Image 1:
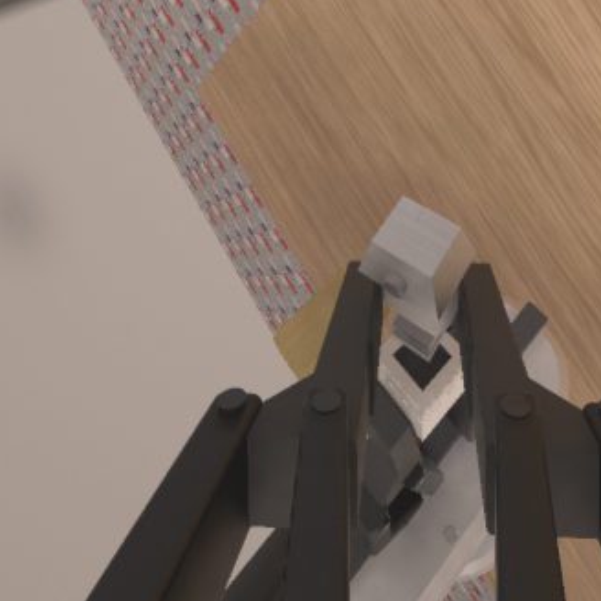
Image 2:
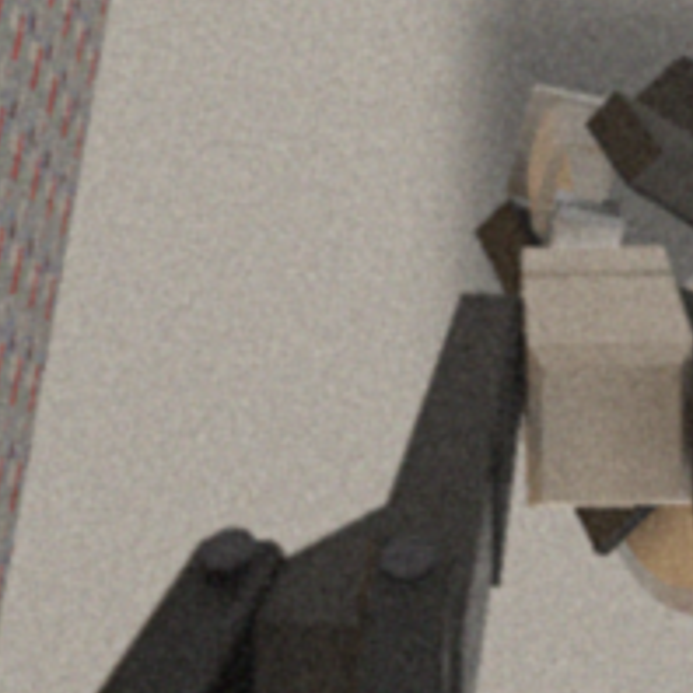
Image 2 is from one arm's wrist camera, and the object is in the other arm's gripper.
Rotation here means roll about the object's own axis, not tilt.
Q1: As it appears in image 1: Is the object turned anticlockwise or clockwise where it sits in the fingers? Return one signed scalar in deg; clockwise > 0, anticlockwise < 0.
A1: +32

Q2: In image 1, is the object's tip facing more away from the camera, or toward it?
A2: away
